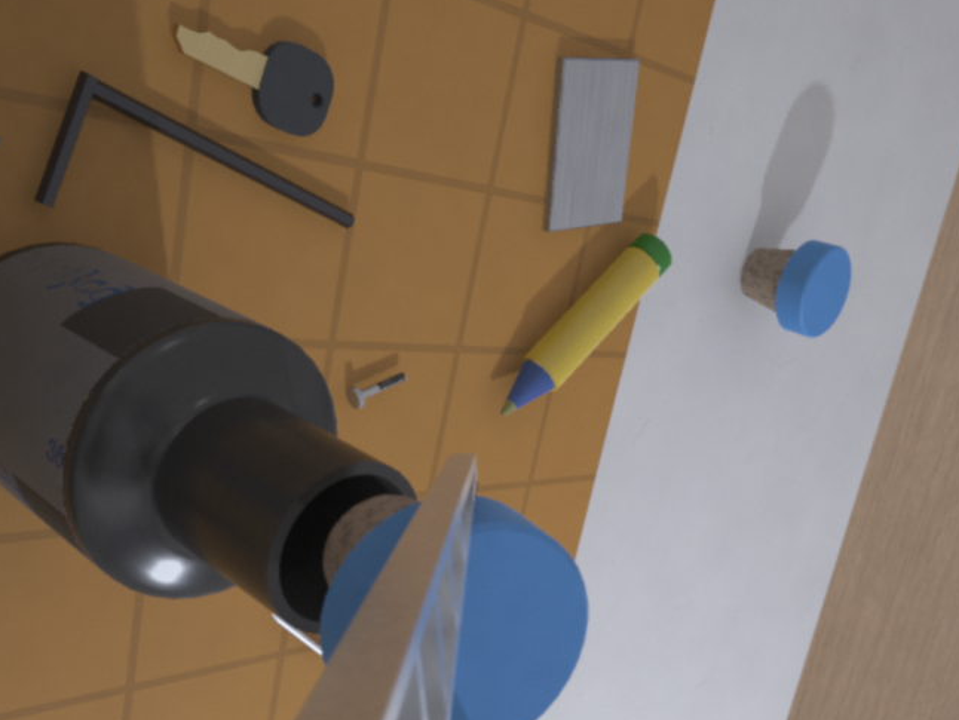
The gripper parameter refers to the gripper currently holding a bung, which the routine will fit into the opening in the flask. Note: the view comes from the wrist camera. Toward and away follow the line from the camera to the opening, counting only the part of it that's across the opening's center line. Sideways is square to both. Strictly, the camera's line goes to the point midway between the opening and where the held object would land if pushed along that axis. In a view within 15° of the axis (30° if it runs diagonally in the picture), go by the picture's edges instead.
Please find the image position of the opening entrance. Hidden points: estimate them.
x=348, y=549
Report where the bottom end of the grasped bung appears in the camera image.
x=383, y=553
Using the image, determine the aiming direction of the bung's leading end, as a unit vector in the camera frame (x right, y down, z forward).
[-0.51, -0.36, 0.78]
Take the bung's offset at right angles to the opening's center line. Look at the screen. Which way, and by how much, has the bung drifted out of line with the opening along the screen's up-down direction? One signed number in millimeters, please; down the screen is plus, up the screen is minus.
-3 mm
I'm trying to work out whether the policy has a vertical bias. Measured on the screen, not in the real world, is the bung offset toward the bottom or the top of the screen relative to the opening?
Top
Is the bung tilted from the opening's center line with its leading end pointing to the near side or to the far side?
Far side
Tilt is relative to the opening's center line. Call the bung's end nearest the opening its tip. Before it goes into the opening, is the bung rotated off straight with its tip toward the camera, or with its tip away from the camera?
It's rotated with its tip away from the camera.
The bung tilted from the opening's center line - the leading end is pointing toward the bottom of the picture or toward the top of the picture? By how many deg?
7° up
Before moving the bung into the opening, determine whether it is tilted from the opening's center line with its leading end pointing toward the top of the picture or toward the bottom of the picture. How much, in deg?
7° up
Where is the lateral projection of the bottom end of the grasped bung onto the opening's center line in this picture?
x=381, y=570
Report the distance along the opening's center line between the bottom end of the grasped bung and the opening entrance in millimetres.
10 mm
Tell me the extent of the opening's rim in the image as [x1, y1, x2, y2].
[279, 474, 410, 622]
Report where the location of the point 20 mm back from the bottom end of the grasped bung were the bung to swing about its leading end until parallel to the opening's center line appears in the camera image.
x=456, y=598
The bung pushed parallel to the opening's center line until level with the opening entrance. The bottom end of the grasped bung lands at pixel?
x=350, y=532
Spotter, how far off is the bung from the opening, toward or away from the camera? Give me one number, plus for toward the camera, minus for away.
+2 mm
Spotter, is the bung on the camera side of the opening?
Yes
